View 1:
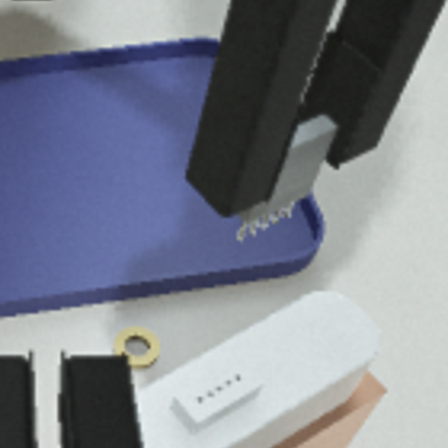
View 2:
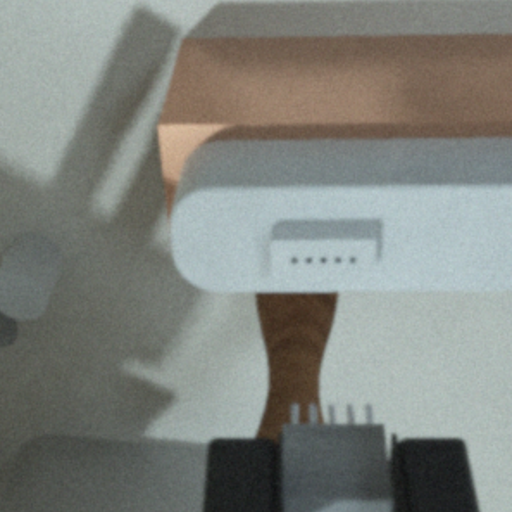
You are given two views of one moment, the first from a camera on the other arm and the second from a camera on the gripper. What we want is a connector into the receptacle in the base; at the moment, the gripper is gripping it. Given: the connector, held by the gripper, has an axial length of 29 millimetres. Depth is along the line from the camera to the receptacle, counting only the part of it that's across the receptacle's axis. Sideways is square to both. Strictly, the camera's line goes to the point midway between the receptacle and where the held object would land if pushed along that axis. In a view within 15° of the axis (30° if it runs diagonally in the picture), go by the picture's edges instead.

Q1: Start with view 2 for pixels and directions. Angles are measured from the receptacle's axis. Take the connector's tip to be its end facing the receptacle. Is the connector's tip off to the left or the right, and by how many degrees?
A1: The left, 2°
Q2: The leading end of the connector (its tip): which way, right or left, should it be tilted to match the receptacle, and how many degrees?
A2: Right, 2°
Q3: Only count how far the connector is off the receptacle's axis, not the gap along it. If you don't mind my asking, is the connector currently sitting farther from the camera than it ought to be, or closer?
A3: closer
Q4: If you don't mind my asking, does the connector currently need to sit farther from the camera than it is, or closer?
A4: farther
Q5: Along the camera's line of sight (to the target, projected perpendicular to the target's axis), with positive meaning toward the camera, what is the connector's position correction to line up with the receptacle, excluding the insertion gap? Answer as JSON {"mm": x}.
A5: {"mm": -6}
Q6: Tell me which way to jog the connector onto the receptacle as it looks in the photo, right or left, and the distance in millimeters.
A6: Left, 1 millimeter
